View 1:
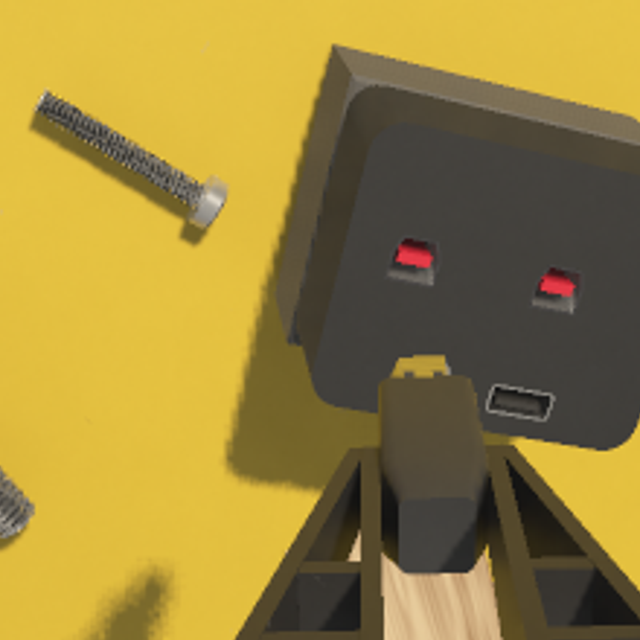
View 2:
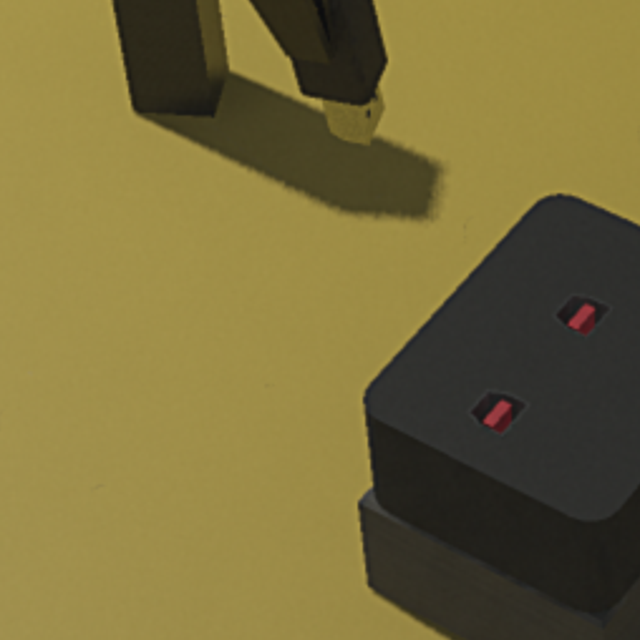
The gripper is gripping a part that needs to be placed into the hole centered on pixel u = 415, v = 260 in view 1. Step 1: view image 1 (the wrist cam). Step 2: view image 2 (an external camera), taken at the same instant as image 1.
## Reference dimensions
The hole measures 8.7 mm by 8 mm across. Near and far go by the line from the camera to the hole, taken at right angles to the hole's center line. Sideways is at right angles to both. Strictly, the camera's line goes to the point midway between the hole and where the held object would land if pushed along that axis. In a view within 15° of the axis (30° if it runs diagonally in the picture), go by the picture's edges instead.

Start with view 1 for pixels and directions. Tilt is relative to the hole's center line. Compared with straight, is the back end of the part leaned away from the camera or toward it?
Toward the camera
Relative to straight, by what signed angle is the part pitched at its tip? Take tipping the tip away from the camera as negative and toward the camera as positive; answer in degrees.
-6°
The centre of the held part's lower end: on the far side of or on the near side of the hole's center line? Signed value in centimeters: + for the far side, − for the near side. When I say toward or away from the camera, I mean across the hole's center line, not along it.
-2.07
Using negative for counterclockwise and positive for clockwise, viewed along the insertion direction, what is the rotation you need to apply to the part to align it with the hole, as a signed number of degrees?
+15°
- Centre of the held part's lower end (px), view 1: (421,383)
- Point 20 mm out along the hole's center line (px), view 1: (435,300)
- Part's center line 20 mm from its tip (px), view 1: (428,453)
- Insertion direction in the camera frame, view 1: [-0.16, -0.52, 0.84]
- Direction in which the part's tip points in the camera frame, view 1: [-0.01, -0.49, 0.87]
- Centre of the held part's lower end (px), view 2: (356,123)
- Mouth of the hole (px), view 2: (496,410)
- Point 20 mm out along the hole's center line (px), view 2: (492,341)
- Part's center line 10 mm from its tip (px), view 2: (346,85)
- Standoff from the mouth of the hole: 8.53 cm
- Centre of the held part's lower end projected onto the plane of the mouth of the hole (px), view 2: (390,450)
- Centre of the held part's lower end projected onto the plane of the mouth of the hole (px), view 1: (333,182)
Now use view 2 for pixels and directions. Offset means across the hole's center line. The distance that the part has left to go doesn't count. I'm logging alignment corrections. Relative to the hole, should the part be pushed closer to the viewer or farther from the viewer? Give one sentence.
It should be pushed farther from the viewer.
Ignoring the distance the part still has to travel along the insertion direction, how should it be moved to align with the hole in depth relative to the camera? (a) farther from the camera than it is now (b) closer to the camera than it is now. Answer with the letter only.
a
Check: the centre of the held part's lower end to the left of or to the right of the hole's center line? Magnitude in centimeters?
Left, 2.05 cm
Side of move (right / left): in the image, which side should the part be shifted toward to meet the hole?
Right
